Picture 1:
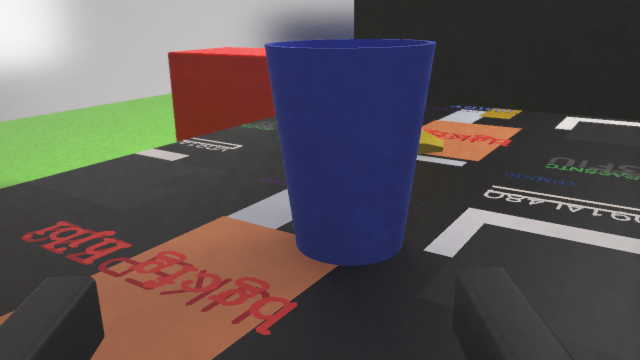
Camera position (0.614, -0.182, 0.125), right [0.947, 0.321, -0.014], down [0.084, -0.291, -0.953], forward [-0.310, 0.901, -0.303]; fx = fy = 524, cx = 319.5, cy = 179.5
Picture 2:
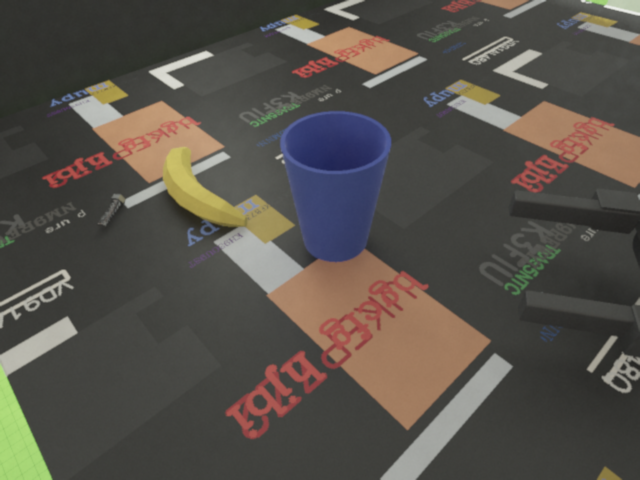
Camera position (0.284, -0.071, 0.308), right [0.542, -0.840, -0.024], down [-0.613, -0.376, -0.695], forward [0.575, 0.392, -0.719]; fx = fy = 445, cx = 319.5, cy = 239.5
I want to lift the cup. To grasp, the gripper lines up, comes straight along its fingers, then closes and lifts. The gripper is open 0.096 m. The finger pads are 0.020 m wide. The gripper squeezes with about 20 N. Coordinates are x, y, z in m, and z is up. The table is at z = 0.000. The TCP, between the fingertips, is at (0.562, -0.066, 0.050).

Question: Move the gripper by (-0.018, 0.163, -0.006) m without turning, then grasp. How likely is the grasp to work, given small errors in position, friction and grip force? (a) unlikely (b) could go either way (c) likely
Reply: c

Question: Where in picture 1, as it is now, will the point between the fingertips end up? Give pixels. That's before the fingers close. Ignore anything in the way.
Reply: (361, 162)

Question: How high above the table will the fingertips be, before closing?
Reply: 0.045 m
